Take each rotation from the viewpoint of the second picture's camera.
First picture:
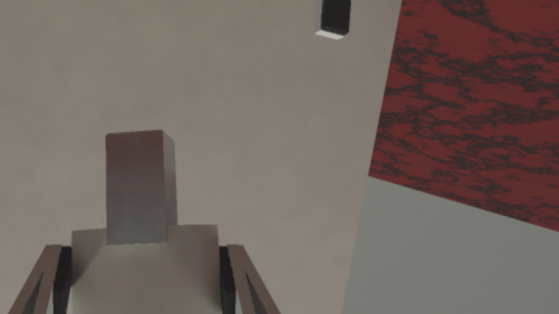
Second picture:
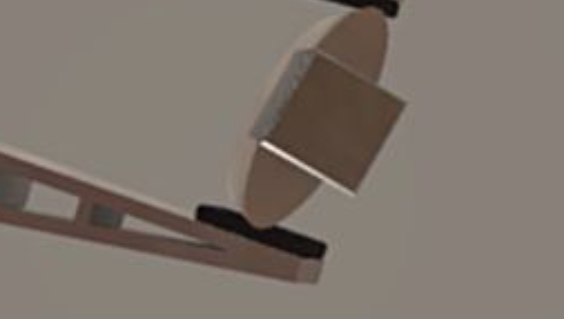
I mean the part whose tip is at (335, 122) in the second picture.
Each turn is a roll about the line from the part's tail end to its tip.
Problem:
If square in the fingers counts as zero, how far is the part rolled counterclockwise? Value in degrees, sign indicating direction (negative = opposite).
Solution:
-14

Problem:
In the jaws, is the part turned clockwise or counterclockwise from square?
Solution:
Clockwise

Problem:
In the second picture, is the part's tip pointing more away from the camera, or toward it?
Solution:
Toward
